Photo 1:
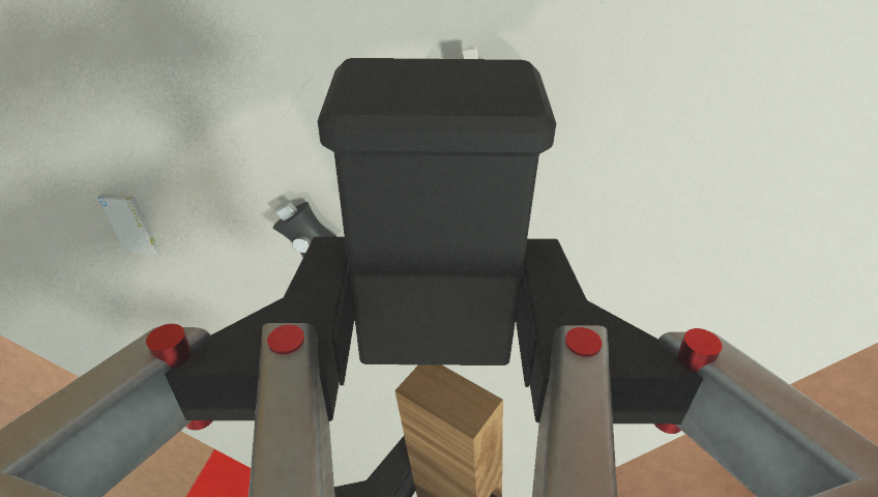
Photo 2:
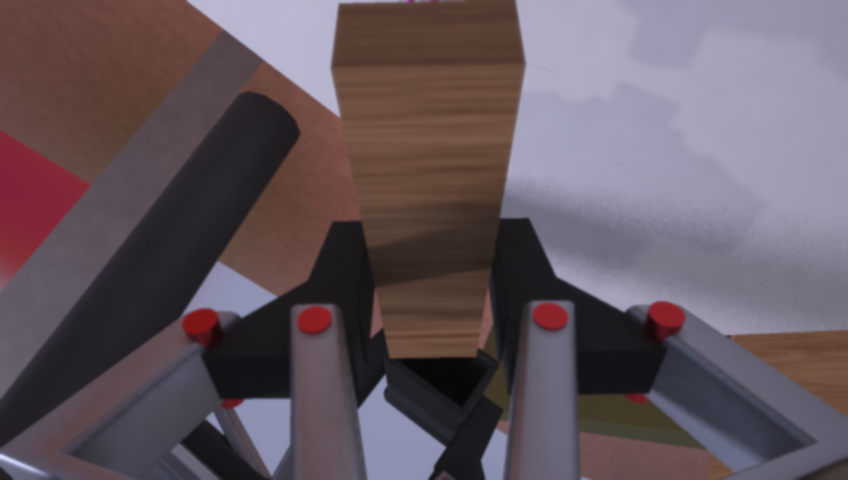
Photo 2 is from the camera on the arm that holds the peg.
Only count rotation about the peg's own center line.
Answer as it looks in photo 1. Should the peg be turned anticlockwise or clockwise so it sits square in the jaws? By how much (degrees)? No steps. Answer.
0 deg
